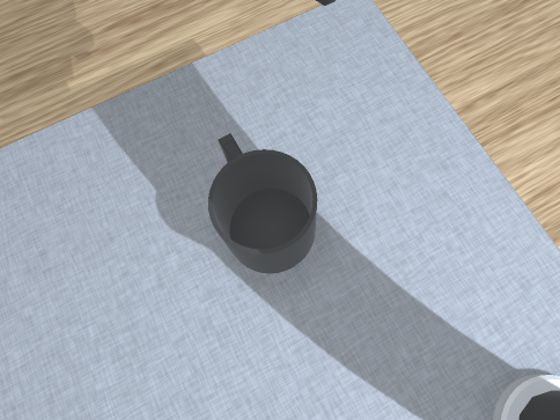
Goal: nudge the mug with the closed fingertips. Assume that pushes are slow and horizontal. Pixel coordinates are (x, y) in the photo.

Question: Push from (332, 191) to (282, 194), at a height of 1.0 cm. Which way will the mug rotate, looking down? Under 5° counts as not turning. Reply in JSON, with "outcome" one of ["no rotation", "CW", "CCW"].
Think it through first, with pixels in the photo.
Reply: In the photo, it goes mostly left.
The center of mass is at (264, 211). Projected to the push's height, it's at (267, 220).
The push's line passes above the center of mass.
Pushing left, above the center of mass, turns it counterclockwise.
Answer: {"outcome": "CCW"}
